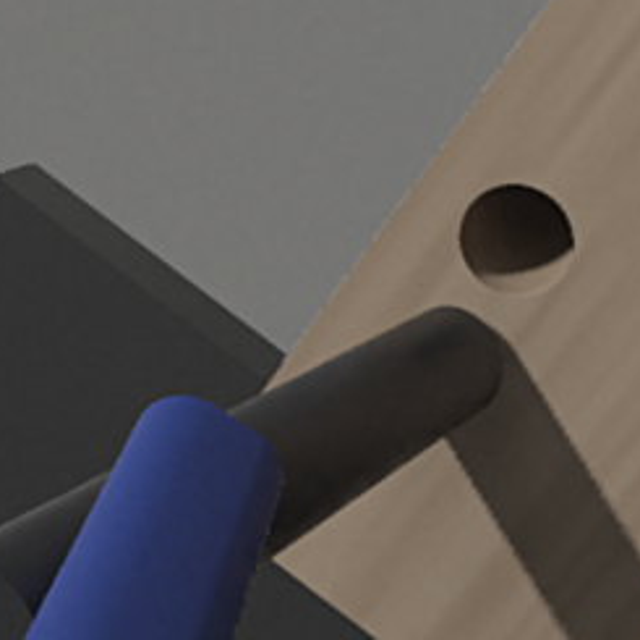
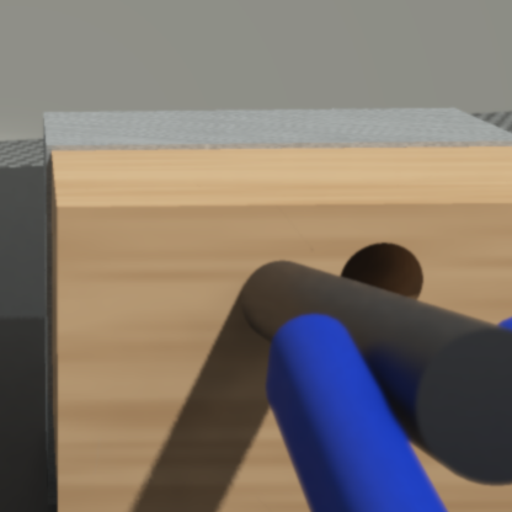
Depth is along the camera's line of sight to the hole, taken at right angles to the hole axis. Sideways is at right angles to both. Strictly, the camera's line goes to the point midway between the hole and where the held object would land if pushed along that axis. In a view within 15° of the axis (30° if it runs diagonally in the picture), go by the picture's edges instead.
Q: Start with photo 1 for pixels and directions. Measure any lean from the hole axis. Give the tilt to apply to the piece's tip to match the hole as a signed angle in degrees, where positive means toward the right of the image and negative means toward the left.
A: -14°
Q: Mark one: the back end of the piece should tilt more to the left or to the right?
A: right
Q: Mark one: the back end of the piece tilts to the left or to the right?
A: left
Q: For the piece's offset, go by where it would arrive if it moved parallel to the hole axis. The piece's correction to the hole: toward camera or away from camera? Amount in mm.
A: Toward camera, 15.8 mm.
